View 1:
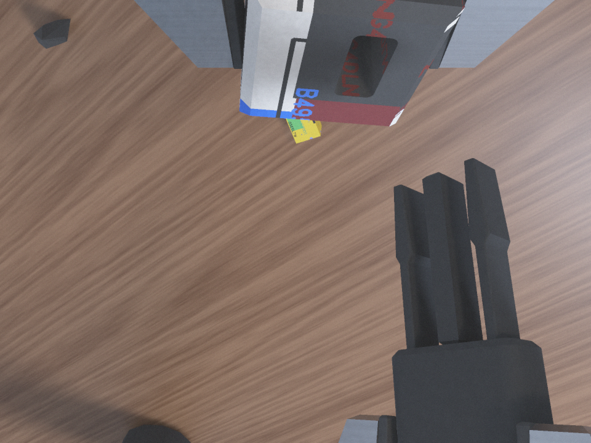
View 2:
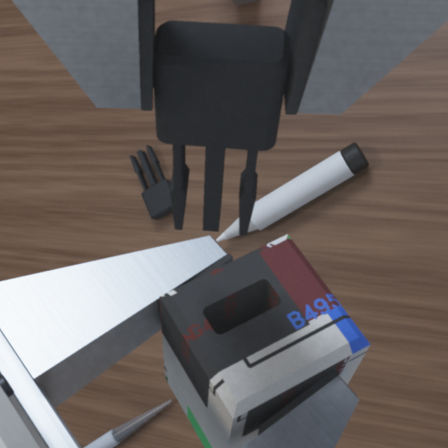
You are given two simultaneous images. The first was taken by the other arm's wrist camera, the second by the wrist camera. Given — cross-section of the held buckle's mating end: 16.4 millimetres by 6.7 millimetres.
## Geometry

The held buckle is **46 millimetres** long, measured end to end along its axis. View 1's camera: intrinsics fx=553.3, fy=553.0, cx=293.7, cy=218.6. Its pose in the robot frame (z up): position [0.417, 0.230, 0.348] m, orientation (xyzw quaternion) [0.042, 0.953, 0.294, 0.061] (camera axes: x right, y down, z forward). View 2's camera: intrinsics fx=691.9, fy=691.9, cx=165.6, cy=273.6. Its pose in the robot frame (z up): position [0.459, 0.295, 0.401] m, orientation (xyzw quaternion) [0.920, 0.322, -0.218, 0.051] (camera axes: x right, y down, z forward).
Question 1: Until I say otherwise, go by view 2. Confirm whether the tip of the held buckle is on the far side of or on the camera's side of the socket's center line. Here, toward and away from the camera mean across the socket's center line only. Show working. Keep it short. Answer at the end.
View 2: leading end at (212, 219), socket at (242, 306)
View 1: leading end at (442, 178), socket at (363, 69)
Let g be the gap along the axis, d the offset away from view 2's camera, and s the offset to the right in view 2
s ≈ -8.3 mm
In view 2 it looks 16.6 mm out along the axis: 0.46 g + 0.89 d + 0.05 s = 16.6
In view 1 it looks 17.9 mm out along the axis: 0.81 g + 0.45 d + 0.36 s = 17.9
Solving: g = 21.3 mm, d = 8.1 mm
=> far side
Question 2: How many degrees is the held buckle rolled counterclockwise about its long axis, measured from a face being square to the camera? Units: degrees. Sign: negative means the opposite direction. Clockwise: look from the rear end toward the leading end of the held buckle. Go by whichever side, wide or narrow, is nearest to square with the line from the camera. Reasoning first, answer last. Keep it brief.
Across its leading end, its midline runs from (176, 216) to (247, 222)
Square to the camera, that would run from (176, 217) to (248, 221)
So it's rolled about 2° clockwise
=> -2
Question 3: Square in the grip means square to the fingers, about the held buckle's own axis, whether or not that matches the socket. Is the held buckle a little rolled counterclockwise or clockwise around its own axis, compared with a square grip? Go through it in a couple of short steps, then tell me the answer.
Across its leading end, its midline runs from (176, 216) to (247, 222)
Square in the fingers, that would run from (176, 219) to (248, 219)
So it's rolled about 6° clockwise
=> clockwise
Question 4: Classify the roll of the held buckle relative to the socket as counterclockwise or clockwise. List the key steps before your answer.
Across its leading end, its midline runs from (176, 216) to (247, 222)
Matched to the socket, that would run from (180, 233) to (242, 205)
So it's rolled about 35° clockwise
=> clockwise
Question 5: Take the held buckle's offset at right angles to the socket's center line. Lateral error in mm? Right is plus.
-8.3 mm
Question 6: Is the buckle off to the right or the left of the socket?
It's off to the left.
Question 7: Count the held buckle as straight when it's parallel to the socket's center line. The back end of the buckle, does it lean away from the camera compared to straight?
Yes
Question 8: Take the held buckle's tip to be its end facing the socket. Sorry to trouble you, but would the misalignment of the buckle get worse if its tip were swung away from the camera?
No
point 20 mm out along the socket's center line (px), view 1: (368, 173)
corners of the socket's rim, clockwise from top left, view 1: (354, 34), (400, 39), (372, 98), (332, 94)
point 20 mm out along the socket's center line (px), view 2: (249, 260)
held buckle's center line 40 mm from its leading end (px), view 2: (220, 69)
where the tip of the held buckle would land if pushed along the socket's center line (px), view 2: (209, 270)
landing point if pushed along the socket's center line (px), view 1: (432, 68)
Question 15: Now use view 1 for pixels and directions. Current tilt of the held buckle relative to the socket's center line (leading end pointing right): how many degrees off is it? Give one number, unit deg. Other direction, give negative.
-1
